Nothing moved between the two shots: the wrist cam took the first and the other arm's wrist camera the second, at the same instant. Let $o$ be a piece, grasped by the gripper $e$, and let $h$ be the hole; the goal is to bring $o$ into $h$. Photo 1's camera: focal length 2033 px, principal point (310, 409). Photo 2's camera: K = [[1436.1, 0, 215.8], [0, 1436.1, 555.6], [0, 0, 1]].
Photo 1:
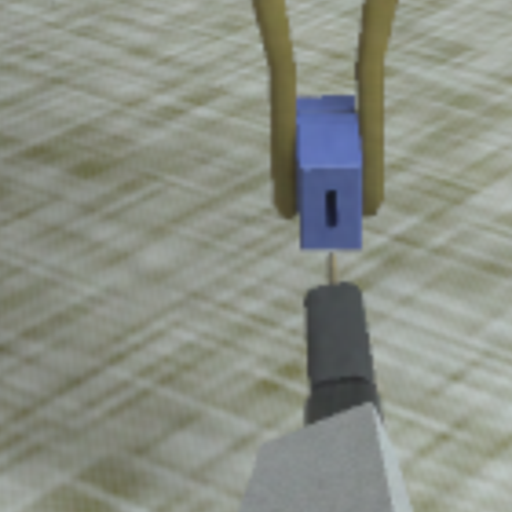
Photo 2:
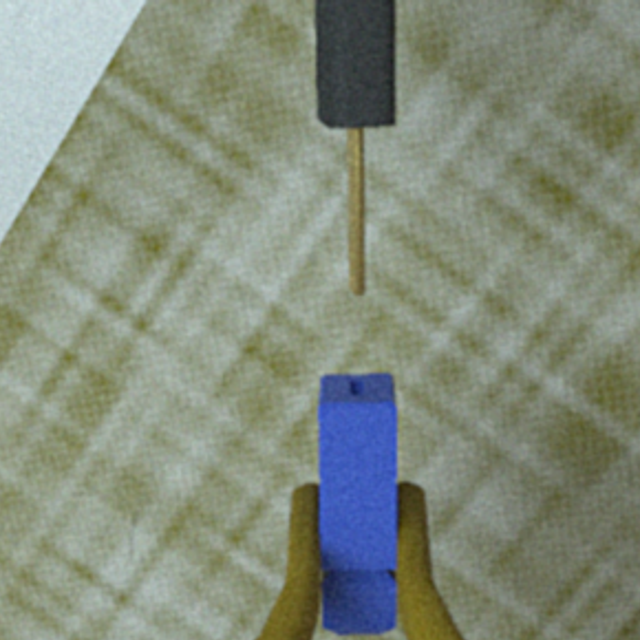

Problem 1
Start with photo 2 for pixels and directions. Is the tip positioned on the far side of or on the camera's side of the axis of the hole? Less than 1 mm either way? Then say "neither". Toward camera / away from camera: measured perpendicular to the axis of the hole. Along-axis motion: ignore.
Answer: far side
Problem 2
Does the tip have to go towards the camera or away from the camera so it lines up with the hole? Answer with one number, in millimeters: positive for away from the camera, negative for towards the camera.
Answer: -3.8
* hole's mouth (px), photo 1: (331, 209)
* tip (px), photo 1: (333, 270)
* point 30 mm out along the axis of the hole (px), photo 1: (341, 326)
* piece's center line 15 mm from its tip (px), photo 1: (338, 331)
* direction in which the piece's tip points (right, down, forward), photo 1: [-0.03, -0.48, 0.88]
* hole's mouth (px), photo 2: (357, 387)
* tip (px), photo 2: (356, 290)
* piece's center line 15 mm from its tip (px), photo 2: (355, 126)
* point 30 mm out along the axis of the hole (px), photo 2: (354, 51)
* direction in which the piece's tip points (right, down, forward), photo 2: [0.05, 0.92, 0.38]
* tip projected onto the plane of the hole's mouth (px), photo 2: (357, 376)
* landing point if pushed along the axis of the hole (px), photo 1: (331, 239)
